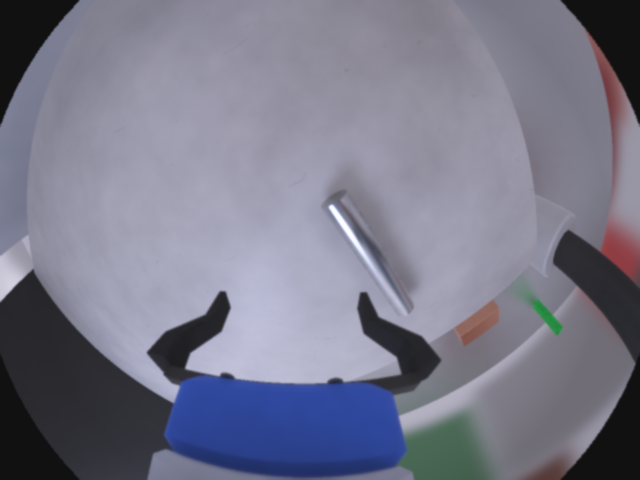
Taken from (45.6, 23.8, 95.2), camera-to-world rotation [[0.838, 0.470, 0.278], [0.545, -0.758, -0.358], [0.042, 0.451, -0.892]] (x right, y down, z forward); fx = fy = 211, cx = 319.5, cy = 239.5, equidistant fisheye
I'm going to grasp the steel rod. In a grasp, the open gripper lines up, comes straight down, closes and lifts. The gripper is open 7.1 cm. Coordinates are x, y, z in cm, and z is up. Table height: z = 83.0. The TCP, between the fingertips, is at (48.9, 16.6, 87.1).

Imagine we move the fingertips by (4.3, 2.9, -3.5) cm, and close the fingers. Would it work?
Yes
